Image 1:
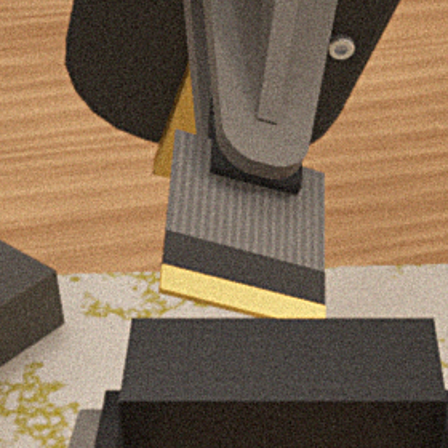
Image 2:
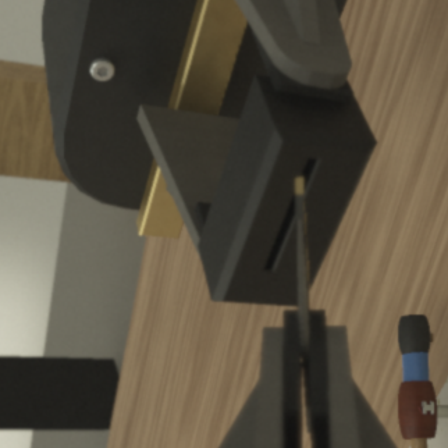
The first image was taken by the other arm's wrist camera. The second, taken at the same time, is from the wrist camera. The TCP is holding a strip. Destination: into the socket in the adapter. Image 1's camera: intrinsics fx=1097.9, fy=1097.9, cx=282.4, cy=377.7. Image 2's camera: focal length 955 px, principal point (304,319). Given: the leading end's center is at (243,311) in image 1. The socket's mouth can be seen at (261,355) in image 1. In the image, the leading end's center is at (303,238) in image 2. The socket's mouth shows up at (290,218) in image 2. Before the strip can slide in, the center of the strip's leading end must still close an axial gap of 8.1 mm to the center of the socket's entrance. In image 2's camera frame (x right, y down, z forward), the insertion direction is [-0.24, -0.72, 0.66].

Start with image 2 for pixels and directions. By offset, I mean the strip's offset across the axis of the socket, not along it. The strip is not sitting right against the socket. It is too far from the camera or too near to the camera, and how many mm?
Too near to the camera, by 2.4 mm.

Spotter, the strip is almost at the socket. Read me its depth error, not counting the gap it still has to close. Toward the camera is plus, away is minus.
+2.4 mm

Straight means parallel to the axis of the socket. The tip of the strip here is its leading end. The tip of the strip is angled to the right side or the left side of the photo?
It is angled to the right side.

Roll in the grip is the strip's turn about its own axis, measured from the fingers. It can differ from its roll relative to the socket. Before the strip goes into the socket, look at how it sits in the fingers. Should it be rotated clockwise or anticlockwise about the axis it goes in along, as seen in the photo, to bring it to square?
It should be rotated clockwise.

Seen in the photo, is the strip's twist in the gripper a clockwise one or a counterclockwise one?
It's a counterclockwise twist.

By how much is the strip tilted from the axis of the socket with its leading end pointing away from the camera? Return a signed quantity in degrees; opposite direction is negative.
7

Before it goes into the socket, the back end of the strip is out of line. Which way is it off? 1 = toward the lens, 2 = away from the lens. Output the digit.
1

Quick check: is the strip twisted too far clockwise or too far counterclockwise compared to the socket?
counterclockwise

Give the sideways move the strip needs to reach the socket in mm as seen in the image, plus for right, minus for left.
-0.8 mm
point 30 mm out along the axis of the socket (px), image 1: (264,220)
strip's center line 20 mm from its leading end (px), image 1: (249,199)
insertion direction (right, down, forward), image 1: [0.00, 0.68, -0.73]
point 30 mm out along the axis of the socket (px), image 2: (338,353)
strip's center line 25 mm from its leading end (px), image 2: (305,354)
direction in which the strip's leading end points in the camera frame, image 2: [-0.01, -0.69, 0.72]
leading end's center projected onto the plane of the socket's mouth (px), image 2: (291,206)
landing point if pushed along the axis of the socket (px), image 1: (242,351)
